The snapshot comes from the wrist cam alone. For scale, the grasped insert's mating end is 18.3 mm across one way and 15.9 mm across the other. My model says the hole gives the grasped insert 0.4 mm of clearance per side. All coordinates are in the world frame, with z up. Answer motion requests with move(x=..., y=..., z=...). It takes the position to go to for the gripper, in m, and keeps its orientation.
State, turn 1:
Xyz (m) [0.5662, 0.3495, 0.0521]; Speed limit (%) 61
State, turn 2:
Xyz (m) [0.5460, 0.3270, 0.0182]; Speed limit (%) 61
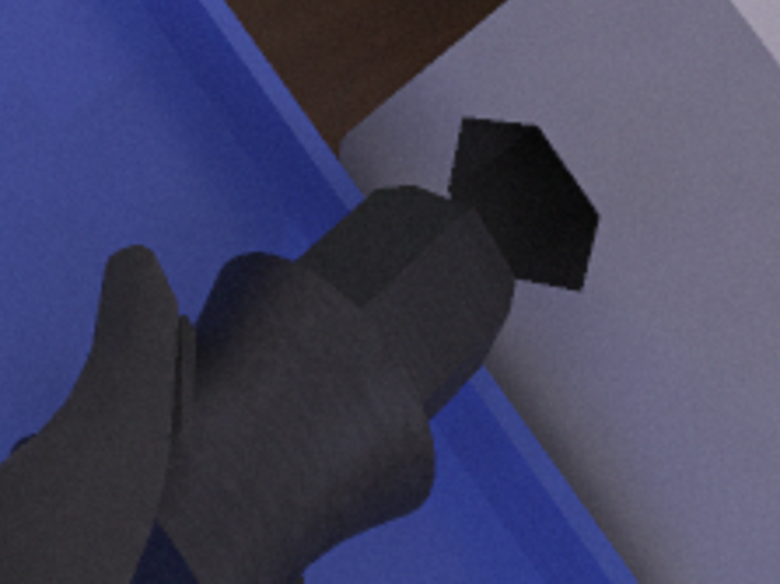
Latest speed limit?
61%
